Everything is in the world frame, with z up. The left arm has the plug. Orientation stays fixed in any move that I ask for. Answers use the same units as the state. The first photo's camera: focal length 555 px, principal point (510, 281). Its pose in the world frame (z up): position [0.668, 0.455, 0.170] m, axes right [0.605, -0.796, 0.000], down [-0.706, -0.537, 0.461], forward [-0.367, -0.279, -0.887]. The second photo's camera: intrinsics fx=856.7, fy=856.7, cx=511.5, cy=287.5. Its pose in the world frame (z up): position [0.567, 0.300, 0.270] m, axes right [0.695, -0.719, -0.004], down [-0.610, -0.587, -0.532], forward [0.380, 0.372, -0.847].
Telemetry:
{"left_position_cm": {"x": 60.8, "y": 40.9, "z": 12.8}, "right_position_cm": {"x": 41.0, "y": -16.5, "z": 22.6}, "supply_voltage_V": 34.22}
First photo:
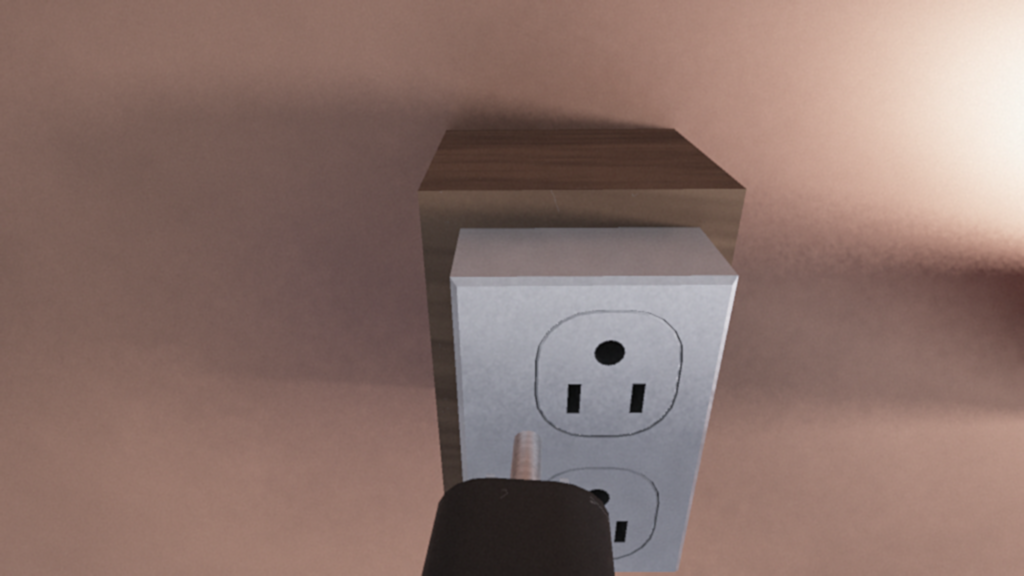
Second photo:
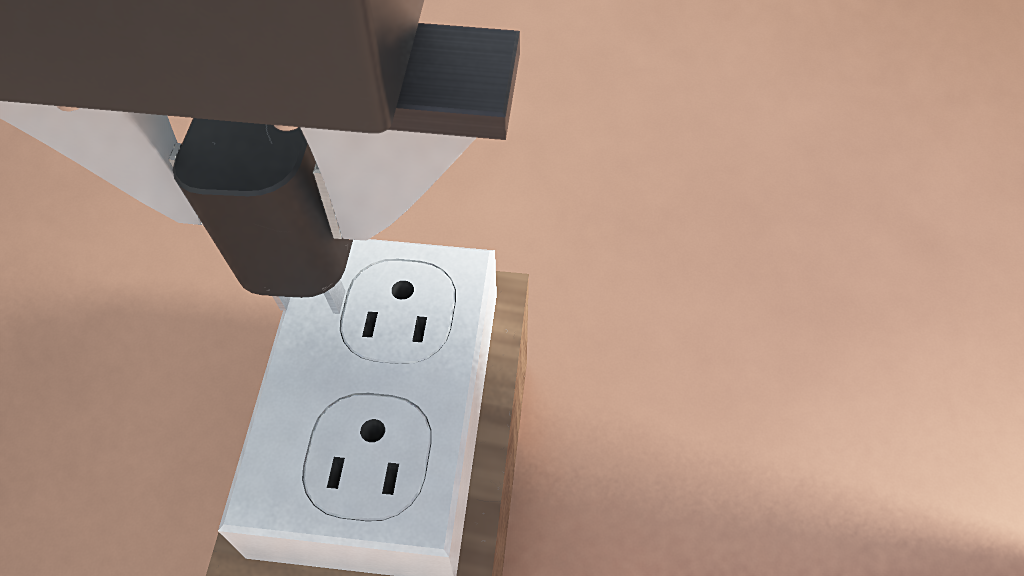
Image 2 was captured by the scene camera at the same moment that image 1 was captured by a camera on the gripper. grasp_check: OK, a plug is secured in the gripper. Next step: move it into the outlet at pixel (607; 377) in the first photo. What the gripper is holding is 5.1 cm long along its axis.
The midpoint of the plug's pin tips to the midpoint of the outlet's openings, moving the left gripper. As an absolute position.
{"x": 62.2, "y": 39.9, "z": 11.0}
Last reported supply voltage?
34.22 V
